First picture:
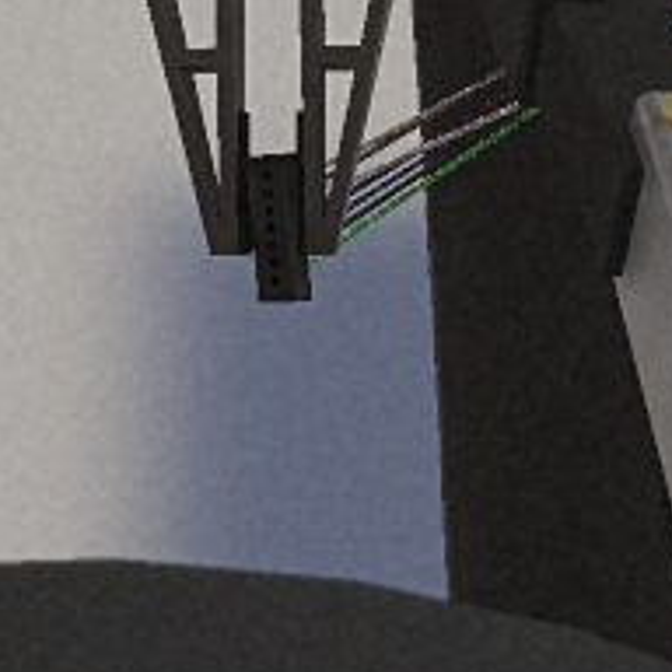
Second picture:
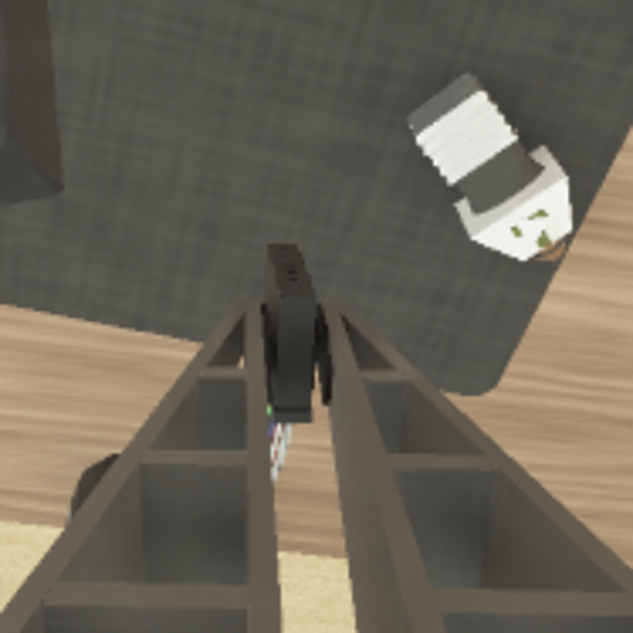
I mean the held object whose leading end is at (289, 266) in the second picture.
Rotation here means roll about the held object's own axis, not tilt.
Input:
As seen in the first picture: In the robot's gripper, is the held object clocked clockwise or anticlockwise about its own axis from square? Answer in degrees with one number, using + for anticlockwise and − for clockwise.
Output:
4.5
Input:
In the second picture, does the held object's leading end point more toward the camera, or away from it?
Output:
toward
